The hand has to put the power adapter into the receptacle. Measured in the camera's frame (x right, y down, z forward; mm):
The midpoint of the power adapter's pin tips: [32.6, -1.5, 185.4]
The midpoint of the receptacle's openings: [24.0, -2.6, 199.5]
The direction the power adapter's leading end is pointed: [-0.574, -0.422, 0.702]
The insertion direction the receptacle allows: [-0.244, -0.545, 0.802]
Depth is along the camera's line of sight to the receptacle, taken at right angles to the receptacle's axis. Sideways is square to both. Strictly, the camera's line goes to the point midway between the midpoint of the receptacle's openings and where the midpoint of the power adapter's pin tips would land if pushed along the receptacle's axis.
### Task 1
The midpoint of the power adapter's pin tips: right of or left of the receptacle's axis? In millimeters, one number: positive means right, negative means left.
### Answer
8.3
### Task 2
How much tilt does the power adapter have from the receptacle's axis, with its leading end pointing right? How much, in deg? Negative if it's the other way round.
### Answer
-19
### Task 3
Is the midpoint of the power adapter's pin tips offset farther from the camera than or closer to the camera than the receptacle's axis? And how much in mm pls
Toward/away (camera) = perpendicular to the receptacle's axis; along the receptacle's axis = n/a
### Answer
closer, 3.1 mm
